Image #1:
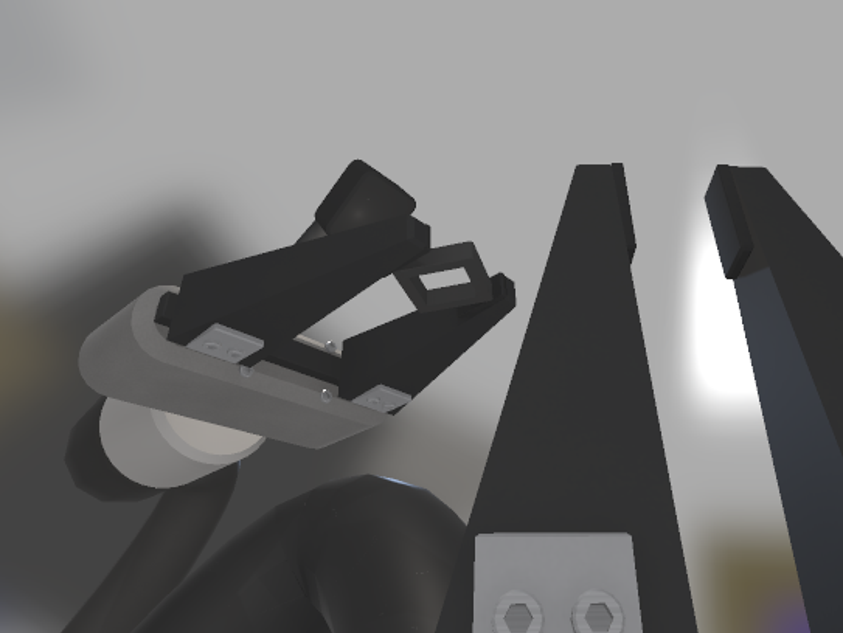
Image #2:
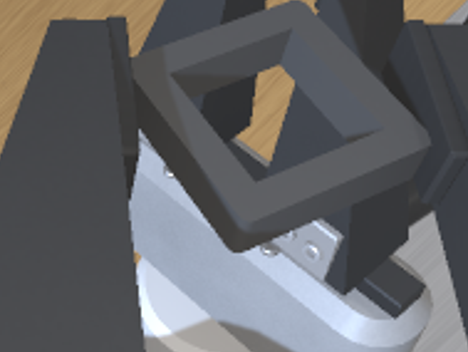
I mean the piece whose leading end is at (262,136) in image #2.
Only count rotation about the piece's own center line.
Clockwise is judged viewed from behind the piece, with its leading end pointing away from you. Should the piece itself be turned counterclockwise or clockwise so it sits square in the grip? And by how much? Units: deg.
clockwise, 26.0°
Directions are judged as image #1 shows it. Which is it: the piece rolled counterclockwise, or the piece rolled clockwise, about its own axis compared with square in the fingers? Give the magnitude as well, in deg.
clockwise, 26.0°
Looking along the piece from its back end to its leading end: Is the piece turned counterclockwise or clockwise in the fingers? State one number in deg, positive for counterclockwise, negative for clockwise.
26.0
